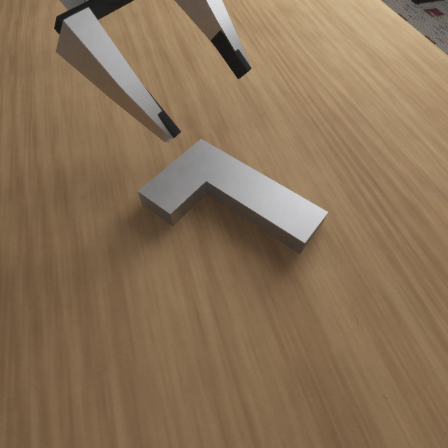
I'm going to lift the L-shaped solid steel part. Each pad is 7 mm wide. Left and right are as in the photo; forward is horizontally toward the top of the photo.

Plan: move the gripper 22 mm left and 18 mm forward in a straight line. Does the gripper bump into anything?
No.
